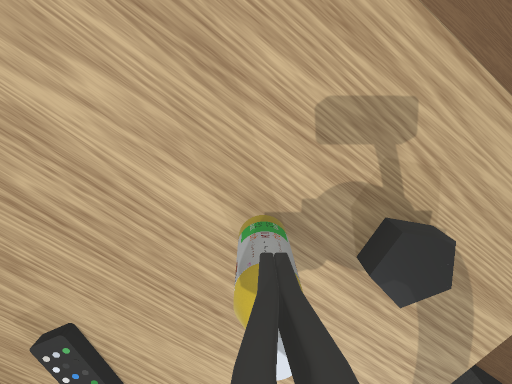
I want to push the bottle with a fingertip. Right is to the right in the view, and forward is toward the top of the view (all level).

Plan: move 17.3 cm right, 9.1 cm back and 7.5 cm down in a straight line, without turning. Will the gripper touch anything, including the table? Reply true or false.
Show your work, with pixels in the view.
Path of the gripper's tip: [273, 271] to [466, 310]
Height above the table: 12.1 cm to 4.5 cm
Nothing is in the way.
Answer: false
